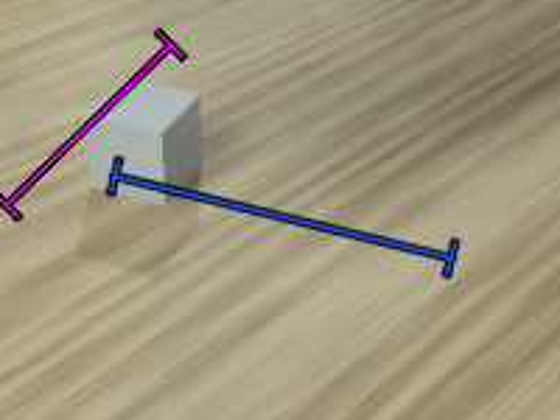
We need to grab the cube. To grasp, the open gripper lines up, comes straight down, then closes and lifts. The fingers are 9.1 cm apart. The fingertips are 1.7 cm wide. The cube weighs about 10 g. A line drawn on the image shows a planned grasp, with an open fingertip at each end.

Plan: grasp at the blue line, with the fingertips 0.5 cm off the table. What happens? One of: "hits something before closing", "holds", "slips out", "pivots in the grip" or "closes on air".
hits something before closing
